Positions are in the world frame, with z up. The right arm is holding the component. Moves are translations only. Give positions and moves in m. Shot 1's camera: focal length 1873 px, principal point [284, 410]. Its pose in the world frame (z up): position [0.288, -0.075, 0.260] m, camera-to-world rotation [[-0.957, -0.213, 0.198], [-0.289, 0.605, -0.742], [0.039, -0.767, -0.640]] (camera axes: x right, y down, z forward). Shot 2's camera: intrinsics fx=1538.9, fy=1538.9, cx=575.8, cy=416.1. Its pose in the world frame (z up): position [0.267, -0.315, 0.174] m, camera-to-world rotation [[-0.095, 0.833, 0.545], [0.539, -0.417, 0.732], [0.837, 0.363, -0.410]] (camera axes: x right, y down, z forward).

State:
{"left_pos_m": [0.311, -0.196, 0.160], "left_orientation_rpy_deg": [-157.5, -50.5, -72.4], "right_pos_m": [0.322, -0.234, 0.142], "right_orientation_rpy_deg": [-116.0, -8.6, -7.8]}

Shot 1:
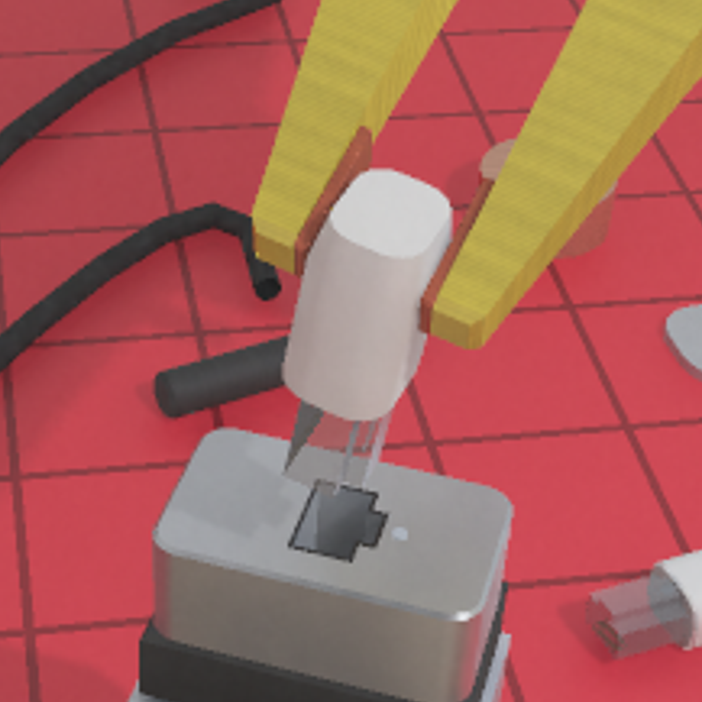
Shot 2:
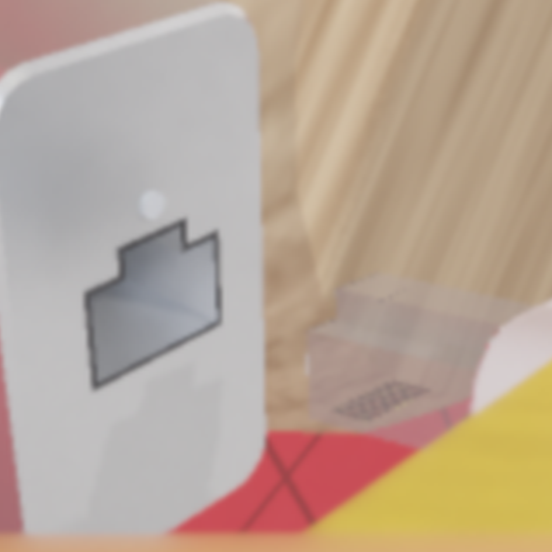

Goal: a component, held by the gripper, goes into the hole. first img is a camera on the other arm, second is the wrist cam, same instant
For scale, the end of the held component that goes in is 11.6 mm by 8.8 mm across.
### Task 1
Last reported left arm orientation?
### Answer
[-157.5, -50.5, -72.4]
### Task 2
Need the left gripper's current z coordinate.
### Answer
0.160
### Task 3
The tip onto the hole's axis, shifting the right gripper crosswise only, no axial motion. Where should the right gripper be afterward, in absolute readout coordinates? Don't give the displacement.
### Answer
[0.322, -0.239, 0.142]
